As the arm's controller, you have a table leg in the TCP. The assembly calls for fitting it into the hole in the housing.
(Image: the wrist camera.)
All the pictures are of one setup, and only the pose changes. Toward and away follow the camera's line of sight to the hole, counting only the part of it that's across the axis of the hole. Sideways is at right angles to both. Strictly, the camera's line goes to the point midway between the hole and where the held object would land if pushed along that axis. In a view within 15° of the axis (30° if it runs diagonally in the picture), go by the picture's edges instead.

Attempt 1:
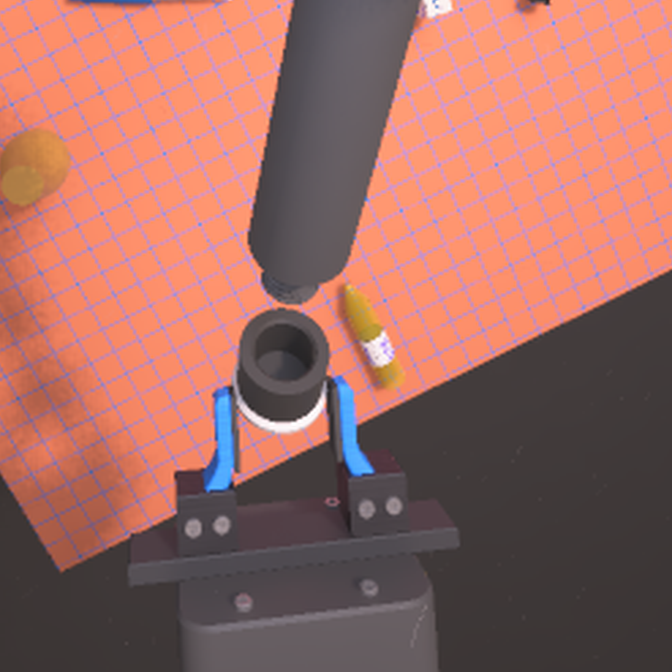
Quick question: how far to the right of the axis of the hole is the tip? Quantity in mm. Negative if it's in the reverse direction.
-1
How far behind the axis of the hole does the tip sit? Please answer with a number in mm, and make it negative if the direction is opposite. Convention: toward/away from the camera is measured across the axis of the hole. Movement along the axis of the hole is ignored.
6
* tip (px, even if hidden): (290, 279)

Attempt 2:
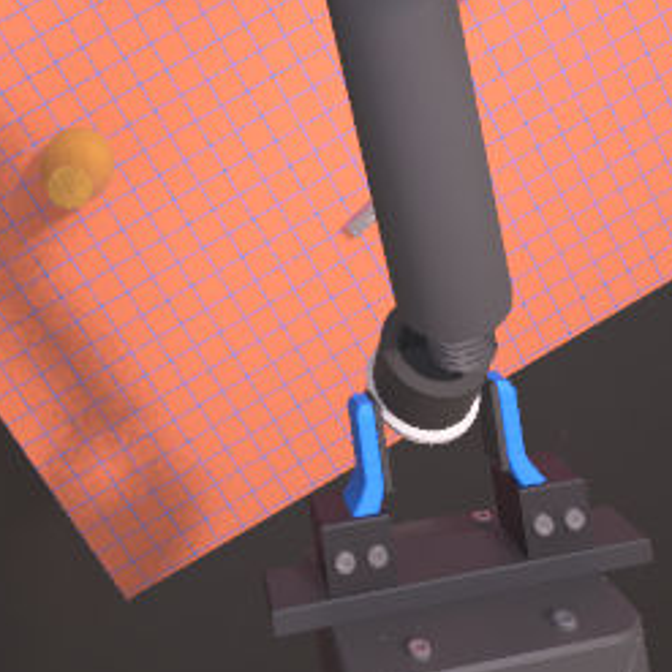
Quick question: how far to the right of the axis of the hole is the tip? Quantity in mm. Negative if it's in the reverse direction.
6
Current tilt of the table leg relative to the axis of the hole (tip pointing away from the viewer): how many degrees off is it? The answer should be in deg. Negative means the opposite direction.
-4
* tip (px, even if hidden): (463, 346)

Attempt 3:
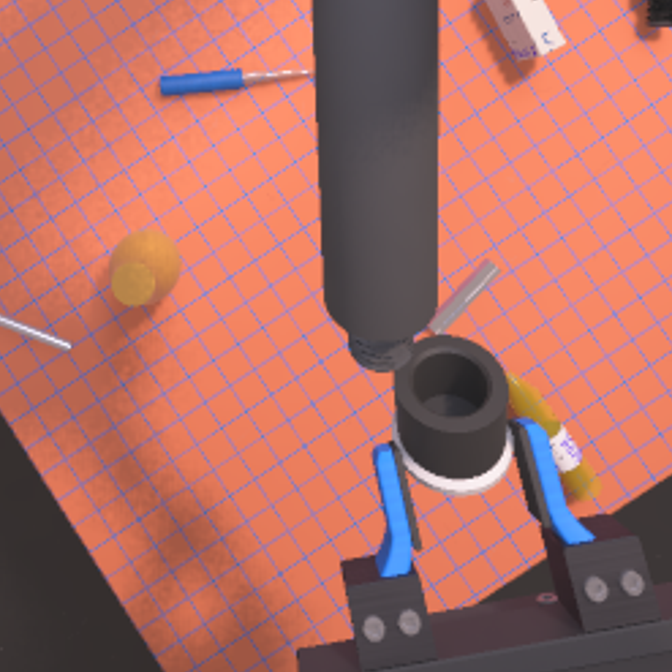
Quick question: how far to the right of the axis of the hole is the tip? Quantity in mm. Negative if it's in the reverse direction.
-15
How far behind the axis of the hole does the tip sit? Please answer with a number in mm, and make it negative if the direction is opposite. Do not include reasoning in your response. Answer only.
6
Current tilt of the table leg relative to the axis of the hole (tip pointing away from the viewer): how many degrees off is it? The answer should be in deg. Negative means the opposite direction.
-1
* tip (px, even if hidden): (380, 346)
